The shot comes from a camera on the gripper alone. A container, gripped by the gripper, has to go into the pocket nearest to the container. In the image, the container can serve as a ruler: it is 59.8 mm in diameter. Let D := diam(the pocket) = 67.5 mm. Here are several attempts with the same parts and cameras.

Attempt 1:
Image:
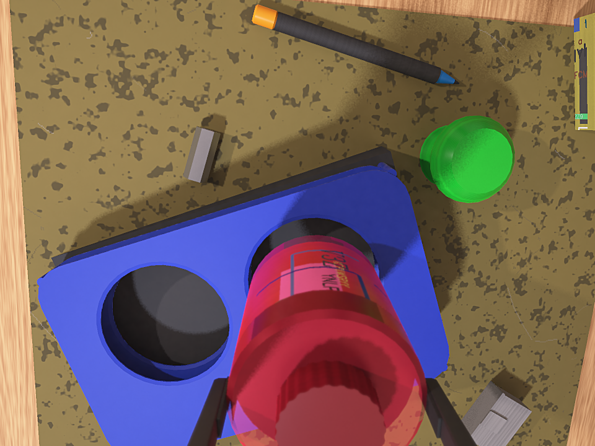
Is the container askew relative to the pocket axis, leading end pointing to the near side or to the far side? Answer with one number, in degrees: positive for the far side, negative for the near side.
-0.1
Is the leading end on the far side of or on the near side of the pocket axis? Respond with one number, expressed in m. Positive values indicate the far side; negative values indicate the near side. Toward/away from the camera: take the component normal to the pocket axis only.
-0.003
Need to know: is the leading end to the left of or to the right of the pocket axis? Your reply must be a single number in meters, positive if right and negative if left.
0.000
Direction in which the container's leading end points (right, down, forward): [-0.01, -0.25, 0.97]

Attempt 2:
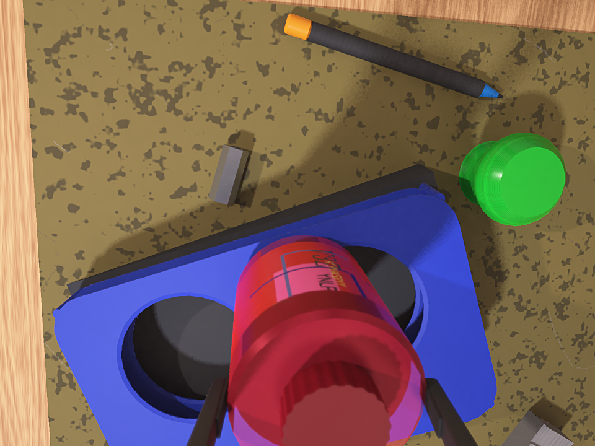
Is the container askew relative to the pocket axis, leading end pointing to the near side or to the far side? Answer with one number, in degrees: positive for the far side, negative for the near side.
-0.9
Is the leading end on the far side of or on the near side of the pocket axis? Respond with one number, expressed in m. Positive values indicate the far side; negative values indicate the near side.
-0.014
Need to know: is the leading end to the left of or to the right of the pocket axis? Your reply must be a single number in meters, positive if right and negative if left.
-0.022
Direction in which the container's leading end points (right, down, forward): [-0.10, -0.25, 0.96]

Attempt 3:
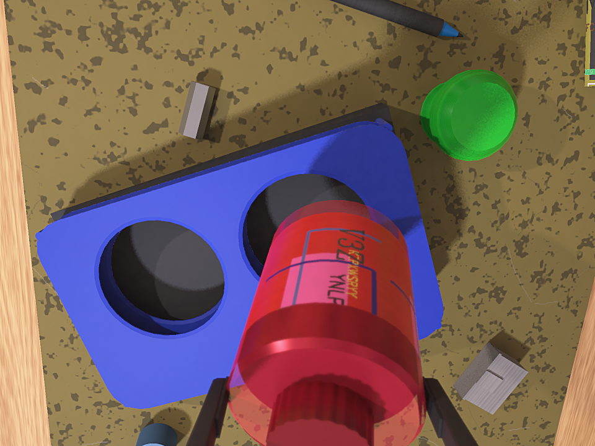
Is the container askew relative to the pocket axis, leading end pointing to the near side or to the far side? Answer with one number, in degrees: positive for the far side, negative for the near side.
-13.6
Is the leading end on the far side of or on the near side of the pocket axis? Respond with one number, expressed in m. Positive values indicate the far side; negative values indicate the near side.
-0.003
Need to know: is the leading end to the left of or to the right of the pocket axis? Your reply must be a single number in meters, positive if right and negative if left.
0.014
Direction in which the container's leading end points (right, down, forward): [0.13, -0.53, 0.83]

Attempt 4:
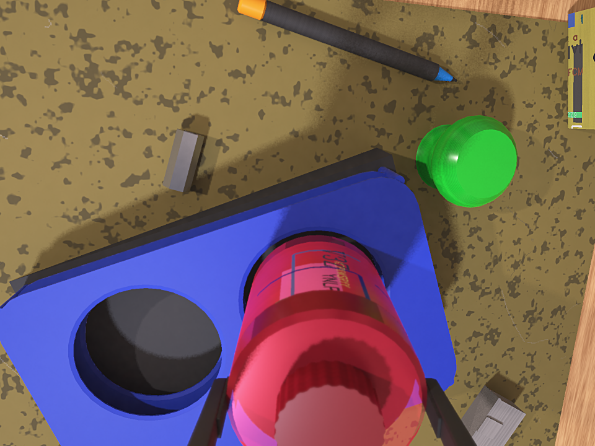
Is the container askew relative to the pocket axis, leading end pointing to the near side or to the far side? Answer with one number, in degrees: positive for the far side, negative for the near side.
2.8
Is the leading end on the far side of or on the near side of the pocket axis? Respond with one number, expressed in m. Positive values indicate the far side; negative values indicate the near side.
-0.003
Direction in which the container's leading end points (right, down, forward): [0.00, -0.25, 0.97]

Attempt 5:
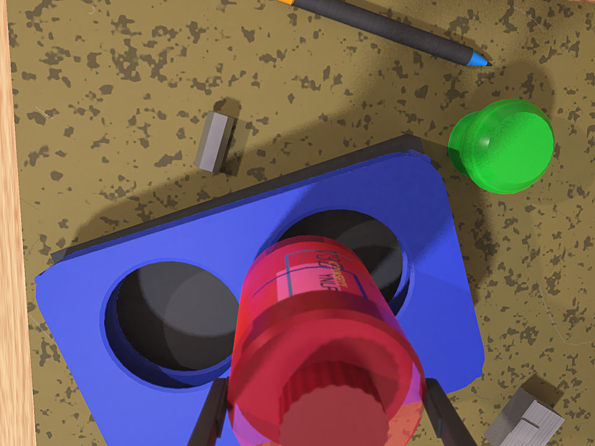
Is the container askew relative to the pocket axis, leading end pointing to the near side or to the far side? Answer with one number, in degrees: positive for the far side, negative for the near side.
-0.6
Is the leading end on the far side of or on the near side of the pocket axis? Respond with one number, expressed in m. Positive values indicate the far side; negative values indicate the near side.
0.004
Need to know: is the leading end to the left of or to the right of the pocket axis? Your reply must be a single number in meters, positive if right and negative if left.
-0.015
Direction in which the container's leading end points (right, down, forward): [-0.06, -0.25, 0.96]

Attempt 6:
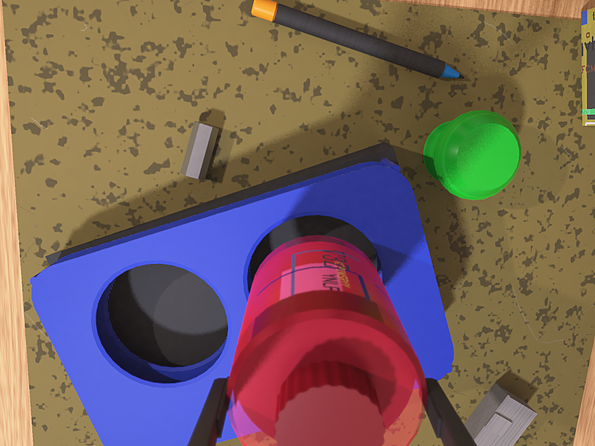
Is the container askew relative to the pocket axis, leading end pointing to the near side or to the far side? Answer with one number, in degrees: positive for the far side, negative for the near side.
0.0
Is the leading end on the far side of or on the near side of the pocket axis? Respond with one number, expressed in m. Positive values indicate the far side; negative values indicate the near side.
0.000
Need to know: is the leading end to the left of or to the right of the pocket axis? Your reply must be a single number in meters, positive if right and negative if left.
0.000
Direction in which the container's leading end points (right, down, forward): [0.00, -0.25, 0.97]

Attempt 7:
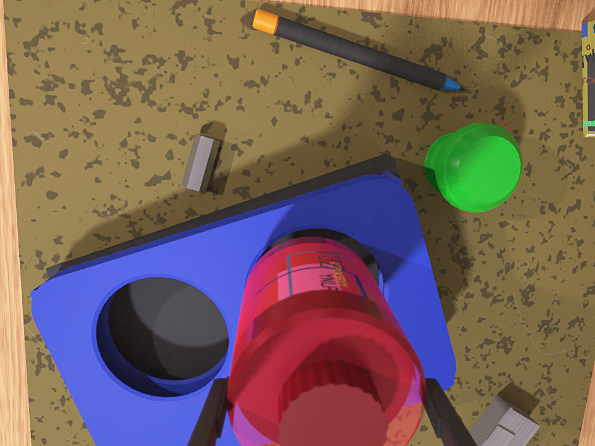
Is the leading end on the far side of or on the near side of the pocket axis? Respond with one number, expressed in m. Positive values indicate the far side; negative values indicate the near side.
-0.005
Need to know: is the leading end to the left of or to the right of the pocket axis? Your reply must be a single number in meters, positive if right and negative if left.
-0.003
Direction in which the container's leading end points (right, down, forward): [-0.05, -0.24, 0.97]

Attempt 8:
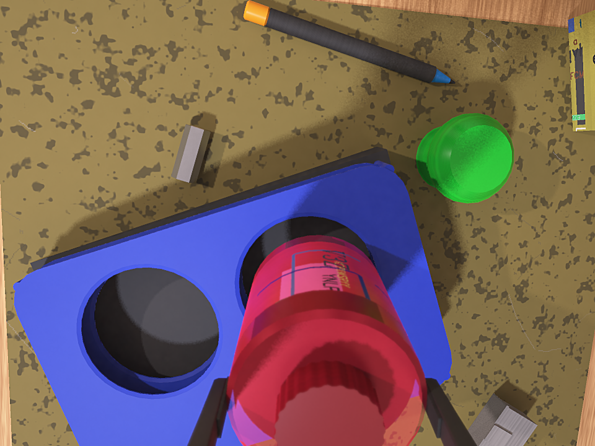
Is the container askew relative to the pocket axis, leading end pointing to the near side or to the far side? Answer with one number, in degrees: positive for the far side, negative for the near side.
-2.7
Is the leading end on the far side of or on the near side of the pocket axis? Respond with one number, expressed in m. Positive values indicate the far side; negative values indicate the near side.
0.002
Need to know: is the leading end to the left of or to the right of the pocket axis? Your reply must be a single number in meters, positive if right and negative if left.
0.003
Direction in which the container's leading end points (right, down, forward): [0.00, -0.25, 0.97]
